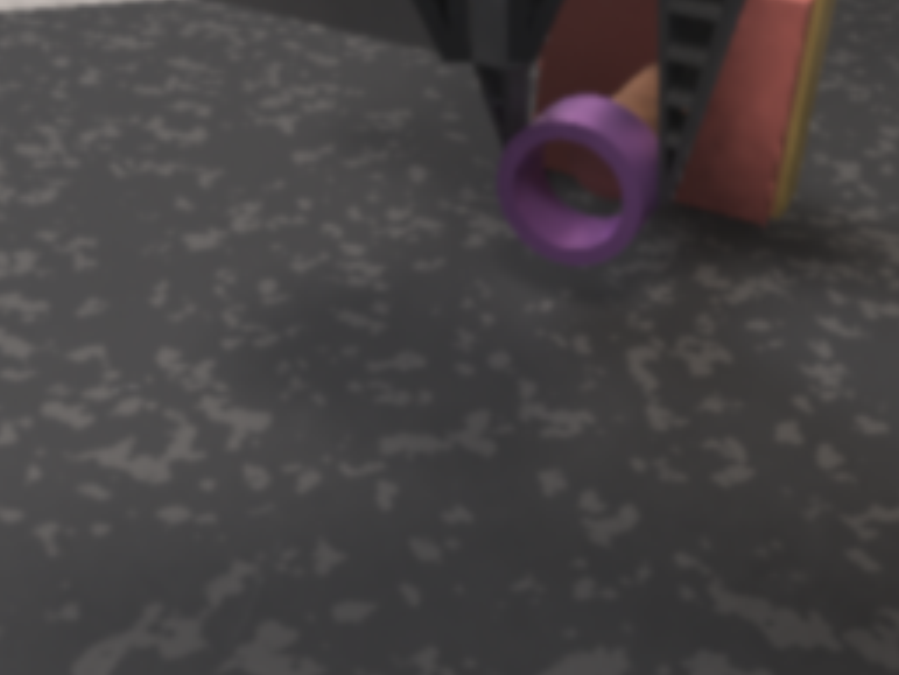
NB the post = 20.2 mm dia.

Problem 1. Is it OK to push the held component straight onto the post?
Yes. It's lined up and straight, so guide it straight on.
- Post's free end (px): [608, 159]
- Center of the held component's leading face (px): [595, 166]
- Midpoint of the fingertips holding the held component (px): [590, 176]
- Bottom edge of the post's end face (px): [607, 198]
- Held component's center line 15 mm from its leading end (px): [572, 189]
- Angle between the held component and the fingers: 74.8°
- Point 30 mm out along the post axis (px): [561, 207]
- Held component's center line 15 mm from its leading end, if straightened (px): [572, 189]
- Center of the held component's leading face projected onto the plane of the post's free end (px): [602, 158]
